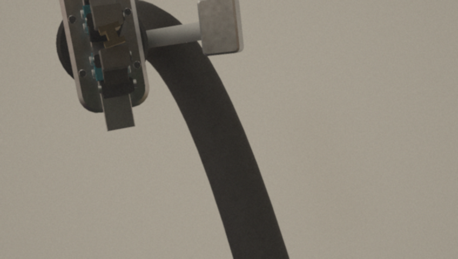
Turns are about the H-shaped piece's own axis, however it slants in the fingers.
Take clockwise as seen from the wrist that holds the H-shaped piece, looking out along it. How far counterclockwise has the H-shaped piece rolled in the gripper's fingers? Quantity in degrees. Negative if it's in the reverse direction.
-11
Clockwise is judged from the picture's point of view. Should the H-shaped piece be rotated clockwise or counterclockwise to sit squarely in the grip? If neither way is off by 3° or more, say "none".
Clockwise
